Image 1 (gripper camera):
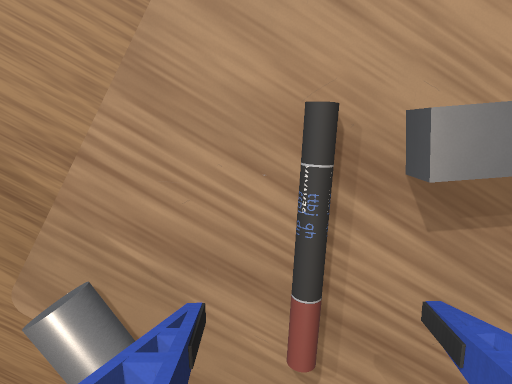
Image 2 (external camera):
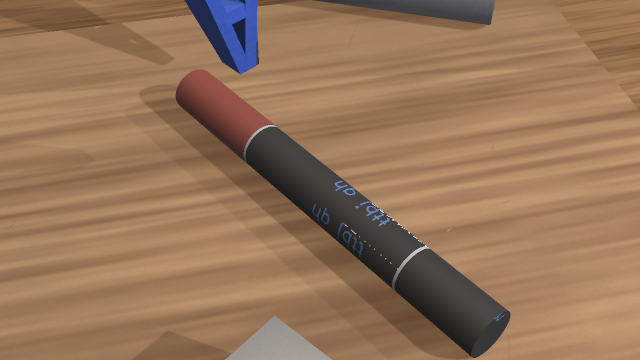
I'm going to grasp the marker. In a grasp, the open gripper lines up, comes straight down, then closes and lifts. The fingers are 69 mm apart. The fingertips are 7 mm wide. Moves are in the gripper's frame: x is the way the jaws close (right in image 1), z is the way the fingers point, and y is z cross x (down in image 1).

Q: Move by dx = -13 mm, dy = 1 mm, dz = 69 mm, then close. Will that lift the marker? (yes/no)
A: yes

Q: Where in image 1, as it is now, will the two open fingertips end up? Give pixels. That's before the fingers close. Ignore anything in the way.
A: (203, 242) and (335, 240)

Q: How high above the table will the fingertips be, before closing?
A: 5 mm

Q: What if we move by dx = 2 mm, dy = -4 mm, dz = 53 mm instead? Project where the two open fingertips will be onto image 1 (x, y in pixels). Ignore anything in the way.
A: (227, 244) and (372, 242)

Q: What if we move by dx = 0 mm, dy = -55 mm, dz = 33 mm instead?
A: (212, 135) and (392, 132)
